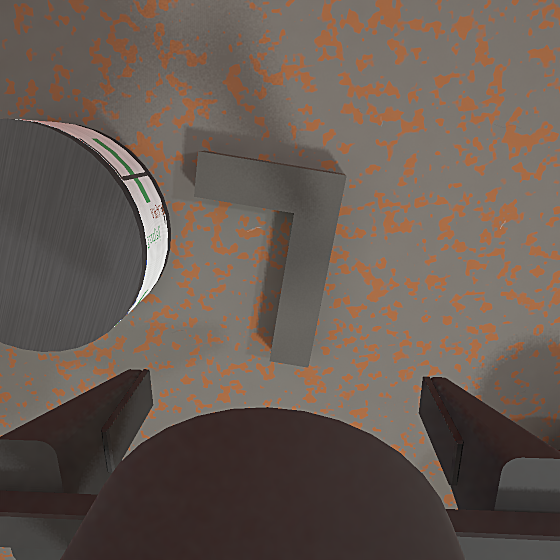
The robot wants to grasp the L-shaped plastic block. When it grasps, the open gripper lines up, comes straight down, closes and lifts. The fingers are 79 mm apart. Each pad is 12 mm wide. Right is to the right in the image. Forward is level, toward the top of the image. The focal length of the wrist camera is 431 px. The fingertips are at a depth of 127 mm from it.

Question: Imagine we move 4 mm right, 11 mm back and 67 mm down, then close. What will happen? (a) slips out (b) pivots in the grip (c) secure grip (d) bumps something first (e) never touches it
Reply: c

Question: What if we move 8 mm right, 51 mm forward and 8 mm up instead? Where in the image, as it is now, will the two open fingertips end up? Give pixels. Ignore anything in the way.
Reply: (155, 221) and (487, 223)
